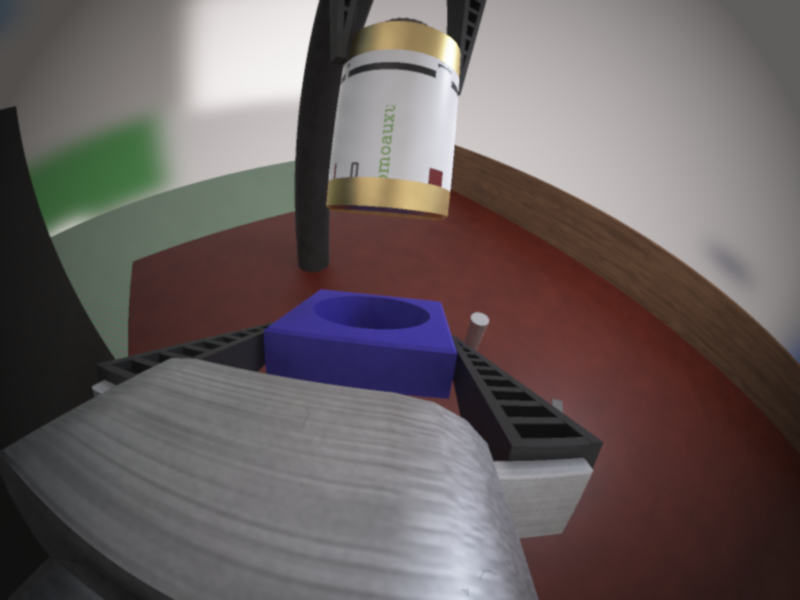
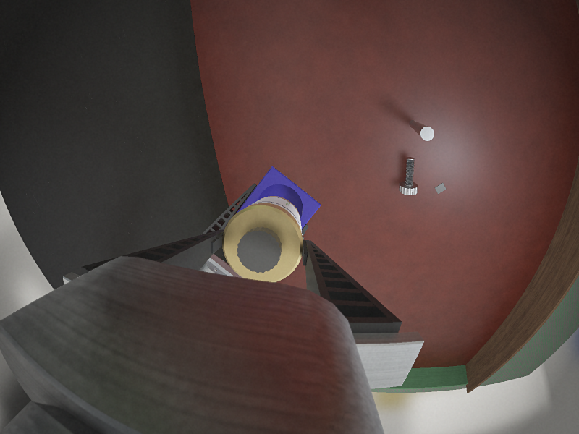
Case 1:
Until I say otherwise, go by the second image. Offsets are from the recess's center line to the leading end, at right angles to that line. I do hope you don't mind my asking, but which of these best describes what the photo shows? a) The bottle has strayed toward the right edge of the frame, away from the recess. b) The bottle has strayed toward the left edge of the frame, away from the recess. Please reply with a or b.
b

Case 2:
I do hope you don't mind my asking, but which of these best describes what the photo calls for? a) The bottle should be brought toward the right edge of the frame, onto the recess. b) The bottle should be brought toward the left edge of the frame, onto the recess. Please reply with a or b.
a

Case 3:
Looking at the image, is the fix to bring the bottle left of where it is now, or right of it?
The fix is to bring it right.

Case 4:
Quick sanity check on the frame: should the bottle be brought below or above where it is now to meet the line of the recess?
Above

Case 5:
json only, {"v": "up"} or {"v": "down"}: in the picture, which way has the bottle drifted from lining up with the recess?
{"v": "down"}
